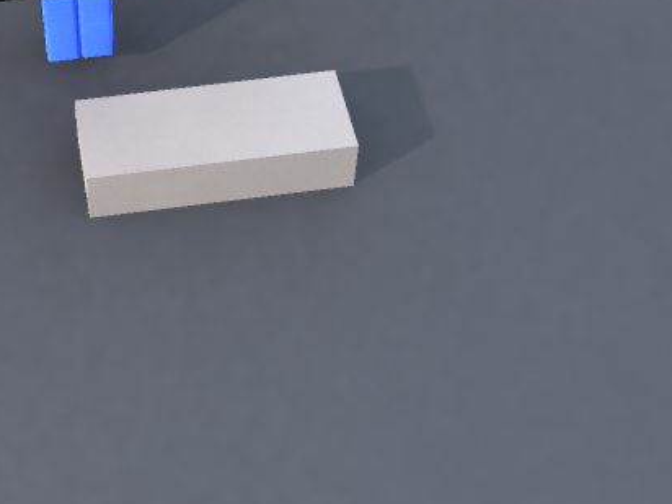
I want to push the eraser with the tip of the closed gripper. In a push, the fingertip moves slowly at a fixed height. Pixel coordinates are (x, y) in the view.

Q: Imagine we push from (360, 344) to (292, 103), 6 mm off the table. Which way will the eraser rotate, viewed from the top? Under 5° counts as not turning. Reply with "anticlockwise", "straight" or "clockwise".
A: anticlockwise

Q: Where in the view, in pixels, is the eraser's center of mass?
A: (213, 143)
